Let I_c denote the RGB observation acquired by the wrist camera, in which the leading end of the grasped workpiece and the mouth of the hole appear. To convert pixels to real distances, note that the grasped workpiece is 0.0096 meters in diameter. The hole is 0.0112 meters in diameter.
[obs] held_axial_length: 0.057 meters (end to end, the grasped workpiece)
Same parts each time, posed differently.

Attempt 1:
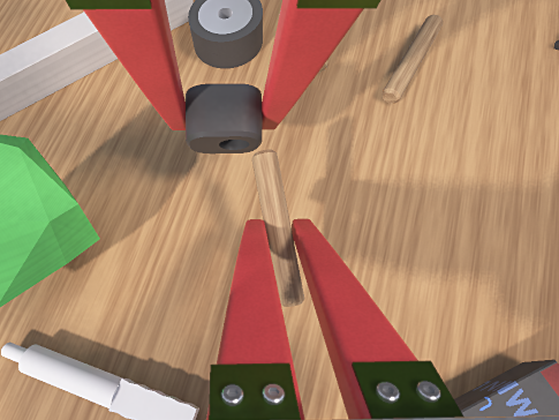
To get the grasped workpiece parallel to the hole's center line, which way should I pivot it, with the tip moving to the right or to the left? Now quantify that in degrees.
right, 10 degrees
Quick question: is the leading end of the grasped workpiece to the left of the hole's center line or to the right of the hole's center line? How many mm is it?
right, 10.7 mm
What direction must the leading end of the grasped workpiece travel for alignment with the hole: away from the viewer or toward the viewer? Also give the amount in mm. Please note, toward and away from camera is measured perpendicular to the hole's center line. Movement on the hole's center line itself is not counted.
toward, 3.2 mm
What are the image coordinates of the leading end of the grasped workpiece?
(263, 152)
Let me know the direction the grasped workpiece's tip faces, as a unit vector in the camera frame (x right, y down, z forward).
[-0.19, -0.98, 0.00]

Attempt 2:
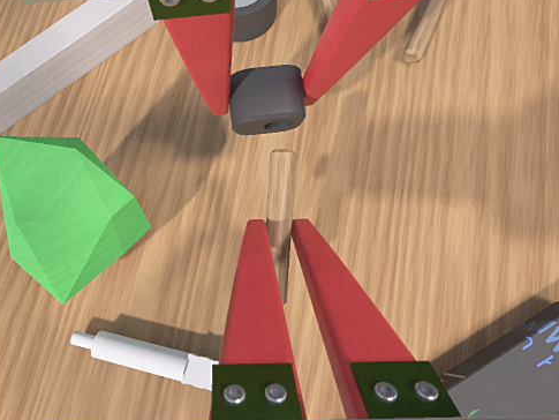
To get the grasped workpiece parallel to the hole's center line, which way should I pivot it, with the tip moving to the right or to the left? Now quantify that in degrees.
left, 10 degrees
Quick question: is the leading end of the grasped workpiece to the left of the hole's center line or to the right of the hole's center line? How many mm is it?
right, 0.8 mm
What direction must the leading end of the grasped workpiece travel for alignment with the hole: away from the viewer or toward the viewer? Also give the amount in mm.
away, 5.4 mm
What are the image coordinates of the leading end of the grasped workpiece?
(283, 150)
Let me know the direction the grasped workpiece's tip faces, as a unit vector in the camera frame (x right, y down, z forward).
[0.05, -0.99, -0.10]

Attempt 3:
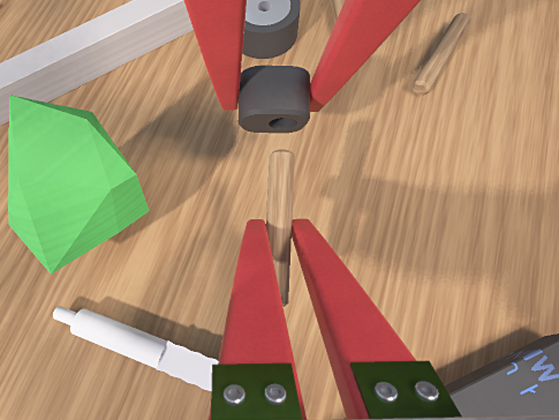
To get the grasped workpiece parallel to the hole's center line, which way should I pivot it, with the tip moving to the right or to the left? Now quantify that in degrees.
left, 2 degrees
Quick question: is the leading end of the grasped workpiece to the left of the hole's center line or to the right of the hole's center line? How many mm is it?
left, 0.2 mm
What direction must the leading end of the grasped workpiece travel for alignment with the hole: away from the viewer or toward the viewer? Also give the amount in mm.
away, 5.0 mm
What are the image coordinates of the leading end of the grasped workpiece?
(282, 152)
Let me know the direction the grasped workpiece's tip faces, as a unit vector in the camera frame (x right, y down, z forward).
[0.06, -0.99, 0.08]
